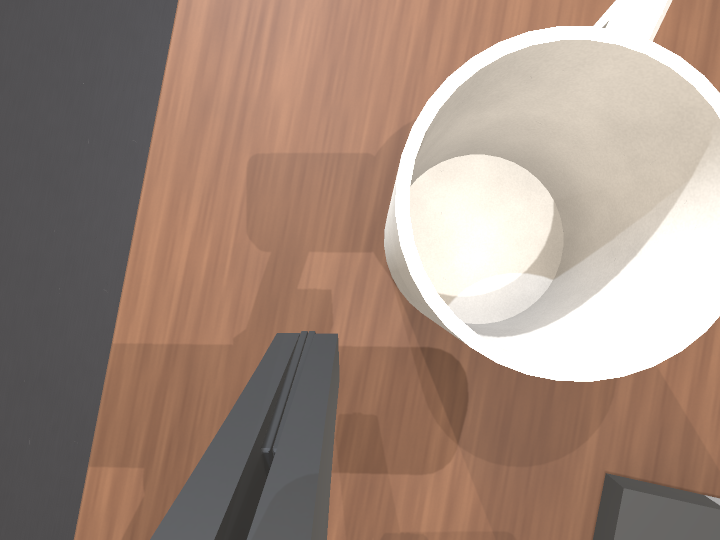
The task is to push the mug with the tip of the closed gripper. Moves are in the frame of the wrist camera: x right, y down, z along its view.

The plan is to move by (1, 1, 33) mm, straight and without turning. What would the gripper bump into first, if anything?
Nothing

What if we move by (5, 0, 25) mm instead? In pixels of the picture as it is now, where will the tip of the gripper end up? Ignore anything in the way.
(333, 337)

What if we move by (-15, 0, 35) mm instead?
(284, 332)

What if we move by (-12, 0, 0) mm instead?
(271, 352)

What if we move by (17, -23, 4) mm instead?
(366, 276)

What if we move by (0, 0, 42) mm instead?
(323, 329)

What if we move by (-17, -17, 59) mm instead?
(291, 288)

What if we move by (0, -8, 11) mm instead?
(314, 320)
